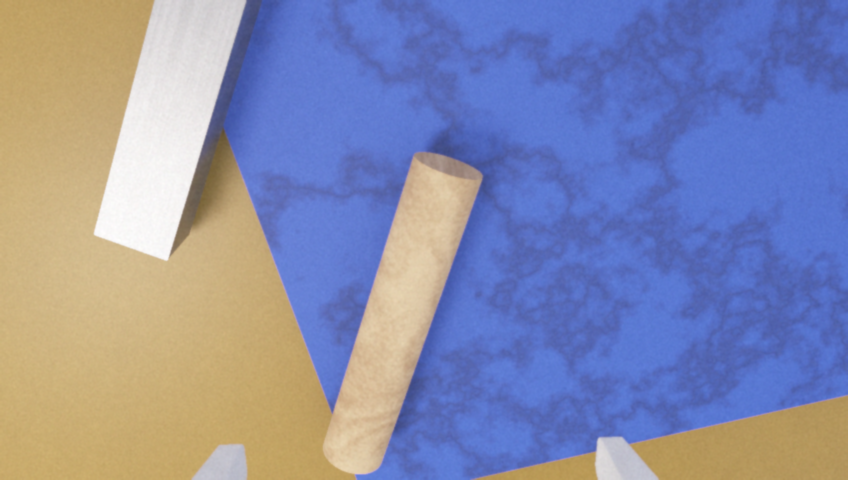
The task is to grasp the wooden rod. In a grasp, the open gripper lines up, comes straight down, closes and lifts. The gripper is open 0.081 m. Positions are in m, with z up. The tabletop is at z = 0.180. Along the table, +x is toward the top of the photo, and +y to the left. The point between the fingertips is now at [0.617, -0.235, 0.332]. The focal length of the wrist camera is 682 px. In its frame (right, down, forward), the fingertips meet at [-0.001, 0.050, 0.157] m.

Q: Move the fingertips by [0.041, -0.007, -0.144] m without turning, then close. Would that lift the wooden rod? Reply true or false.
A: false

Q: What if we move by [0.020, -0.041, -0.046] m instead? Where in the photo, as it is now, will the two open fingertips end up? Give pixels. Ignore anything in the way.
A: [420, 291] and [704, 286]

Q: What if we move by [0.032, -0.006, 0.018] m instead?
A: [240, 383] and [668, 375]
